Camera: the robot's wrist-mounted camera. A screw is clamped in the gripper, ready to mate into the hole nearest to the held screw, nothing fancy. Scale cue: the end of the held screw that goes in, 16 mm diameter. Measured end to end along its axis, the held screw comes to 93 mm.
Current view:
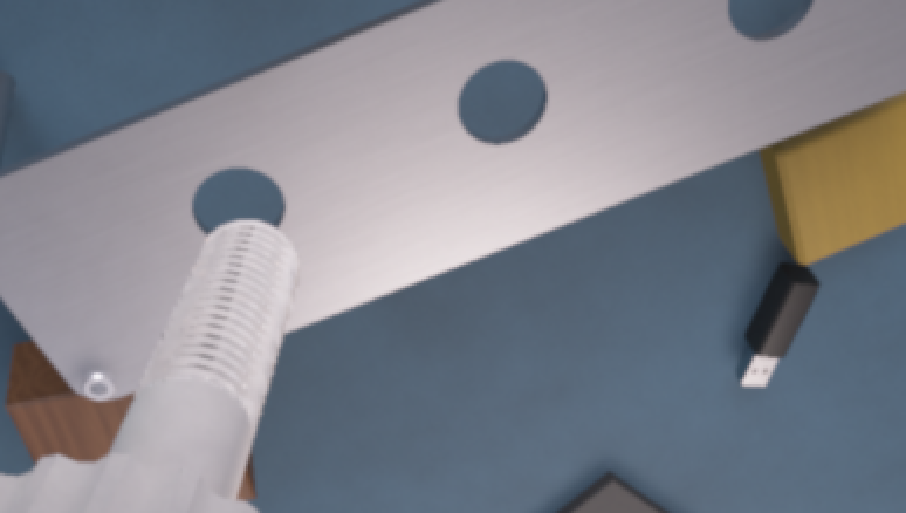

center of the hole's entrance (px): [239, 207]
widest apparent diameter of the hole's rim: 93 px
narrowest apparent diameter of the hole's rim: 79 px
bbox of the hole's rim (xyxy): [192, 167, 285, 246]
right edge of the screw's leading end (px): [297, 263]
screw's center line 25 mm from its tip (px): [222, 342]
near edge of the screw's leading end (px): [248, 221]
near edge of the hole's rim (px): [234, 167]
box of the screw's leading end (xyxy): [206, 221, 297, 303]
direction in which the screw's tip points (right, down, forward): [0.00, -0.53, 0.85]
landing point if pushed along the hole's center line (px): [238, 149]
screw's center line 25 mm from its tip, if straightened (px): [263, 361]
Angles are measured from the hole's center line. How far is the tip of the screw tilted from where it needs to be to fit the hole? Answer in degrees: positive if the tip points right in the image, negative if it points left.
+12°
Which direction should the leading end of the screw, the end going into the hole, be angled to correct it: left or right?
left
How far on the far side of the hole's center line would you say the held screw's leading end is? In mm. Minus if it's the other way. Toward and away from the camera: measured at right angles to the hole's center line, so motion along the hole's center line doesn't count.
-12
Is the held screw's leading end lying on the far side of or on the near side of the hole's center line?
near side
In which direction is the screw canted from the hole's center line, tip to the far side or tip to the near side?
far side
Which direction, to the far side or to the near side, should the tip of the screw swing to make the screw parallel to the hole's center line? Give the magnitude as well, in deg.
near side, 9°
